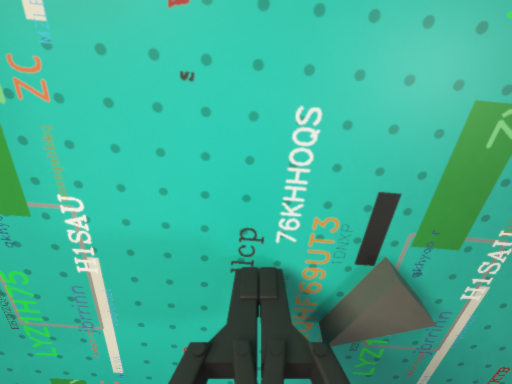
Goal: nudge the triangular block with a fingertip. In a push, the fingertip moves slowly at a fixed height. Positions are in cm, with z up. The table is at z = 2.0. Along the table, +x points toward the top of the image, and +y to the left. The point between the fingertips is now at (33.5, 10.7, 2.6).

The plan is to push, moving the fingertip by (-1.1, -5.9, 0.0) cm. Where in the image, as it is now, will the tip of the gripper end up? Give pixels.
(382, 295)

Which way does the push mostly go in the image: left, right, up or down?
right

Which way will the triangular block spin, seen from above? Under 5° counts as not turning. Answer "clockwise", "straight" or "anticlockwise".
clockwise

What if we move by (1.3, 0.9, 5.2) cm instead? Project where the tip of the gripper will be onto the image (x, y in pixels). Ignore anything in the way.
(227, 378)
